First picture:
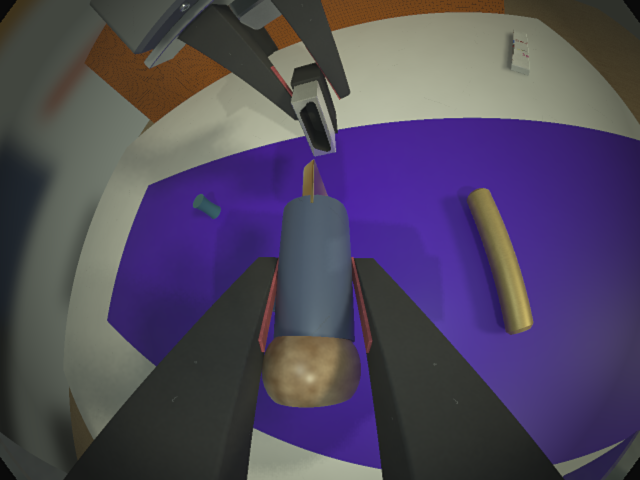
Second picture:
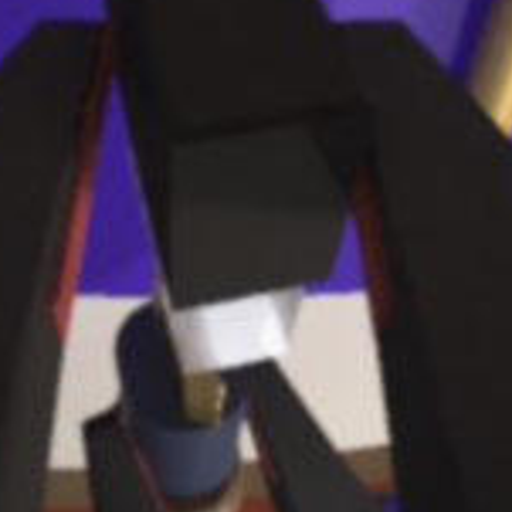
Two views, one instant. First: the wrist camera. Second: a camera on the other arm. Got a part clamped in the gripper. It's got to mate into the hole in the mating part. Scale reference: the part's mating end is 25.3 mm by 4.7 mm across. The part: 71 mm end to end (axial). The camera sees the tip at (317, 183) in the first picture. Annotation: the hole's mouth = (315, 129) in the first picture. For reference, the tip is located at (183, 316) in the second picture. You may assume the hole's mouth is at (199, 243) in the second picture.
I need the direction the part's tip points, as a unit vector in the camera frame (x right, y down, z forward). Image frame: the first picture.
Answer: [0.00, -0.88, 0.48]
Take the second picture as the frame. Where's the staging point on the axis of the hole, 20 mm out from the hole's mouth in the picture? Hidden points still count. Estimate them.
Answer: (195, 322)
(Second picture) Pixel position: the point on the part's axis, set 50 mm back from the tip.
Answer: (181, 429)
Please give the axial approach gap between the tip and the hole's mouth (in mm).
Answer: 27.9 mm
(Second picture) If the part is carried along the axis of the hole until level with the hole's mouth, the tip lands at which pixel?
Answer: (185, 207)
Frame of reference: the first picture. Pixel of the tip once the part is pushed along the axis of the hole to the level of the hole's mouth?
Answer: (317, 138)
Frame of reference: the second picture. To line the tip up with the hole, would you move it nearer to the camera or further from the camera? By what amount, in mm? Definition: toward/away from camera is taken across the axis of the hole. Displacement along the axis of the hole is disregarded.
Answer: nearer, 4.9 mm
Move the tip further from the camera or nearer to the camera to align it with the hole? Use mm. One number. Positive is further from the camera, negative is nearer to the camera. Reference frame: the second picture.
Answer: -4.9
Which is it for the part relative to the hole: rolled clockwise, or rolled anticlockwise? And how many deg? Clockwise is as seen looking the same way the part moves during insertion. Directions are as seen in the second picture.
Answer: clockwise, 2°
